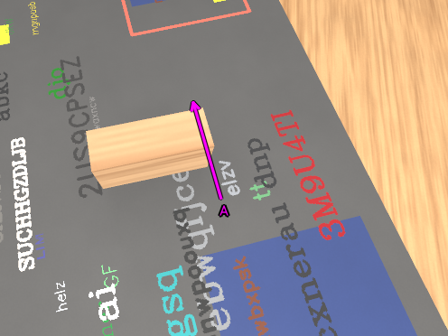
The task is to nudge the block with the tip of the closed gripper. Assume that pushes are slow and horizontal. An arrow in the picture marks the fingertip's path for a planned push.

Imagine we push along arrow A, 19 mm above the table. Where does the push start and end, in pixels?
From (220, 198) to (193, 102)

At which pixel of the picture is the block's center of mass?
(150, 150)

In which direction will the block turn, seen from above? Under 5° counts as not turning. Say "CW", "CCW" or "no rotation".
CCW
